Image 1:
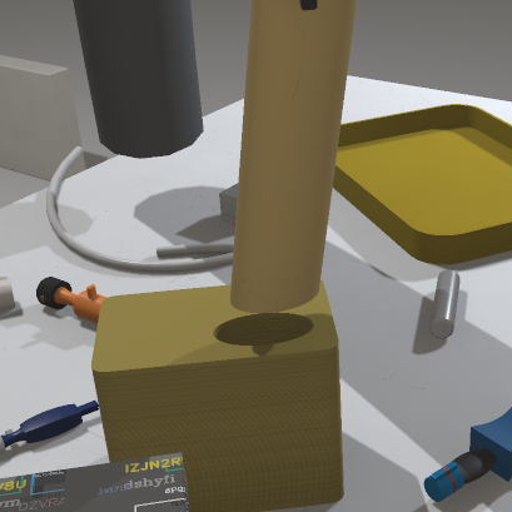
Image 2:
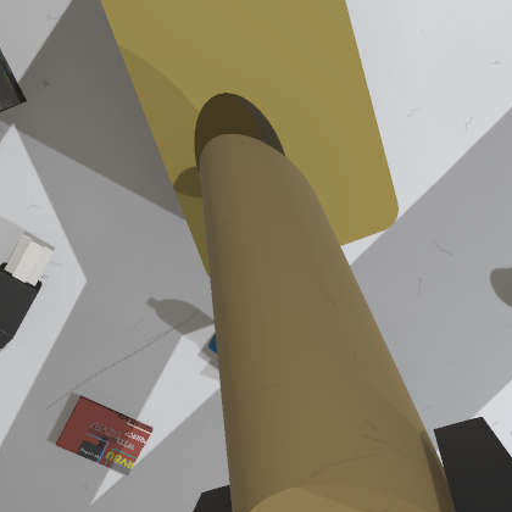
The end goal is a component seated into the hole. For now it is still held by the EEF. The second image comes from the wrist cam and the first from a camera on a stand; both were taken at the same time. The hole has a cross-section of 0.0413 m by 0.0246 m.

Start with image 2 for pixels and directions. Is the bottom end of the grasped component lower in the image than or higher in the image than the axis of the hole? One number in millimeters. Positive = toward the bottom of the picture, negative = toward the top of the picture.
5.1
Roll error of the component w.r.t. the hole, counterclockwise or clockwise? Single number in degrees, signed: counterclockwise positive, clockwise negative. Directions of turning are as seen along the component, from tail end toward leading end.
28
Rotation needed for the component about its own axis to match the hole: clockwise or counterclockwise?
Clockwise
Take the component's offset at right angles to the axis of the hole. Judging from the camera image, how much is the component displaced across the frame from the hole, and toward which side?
3.8 mm toward the right
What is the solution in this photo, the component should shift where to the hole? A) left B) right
A
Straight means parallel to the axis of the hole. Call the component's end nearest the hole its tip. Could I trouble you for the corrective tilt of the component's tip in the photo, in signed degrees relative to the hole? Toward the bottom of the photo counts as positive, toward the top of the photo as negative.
+9°
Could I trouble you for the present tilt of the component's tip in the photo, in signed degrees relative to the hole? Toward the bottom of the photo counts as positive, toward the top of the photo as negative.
-9°
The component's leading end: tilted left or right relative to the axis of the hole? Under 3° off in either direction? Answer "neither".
neither
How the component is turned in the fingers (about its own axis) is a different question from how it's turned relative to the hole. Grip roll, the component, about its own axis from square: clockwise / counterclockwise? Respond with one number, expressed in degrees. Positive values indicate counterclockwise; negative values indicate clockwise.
26
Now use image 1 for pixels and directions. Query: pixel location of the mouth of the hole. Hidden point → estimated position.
(263, 328)
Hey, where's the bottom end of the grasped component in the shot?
(275, 294)
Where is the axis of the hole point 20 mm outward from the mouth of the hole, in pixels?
(260, 286)
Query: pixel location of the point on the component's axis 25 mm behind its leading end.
(280, 240)
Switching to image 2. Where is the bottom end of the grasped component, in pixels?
(264, 197)
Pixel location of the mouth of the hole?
(244, 171)
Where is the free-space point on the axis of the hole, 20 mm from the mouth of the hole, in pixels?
(251, 181)
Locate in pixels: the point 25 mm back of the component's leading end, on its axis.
(273, 230)
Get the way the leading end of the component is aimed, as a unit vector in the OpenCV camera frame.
[-0.16, -0.56, 0.81]
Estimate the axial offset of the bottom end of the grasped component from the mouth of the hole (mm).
14.5 mm
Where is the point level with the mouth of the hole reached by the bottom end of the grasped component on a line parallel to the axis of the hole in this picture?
(258, 189)
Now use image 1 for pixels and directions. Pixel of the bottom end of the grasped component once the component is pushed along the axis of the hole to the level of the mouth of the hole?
(277, 324)
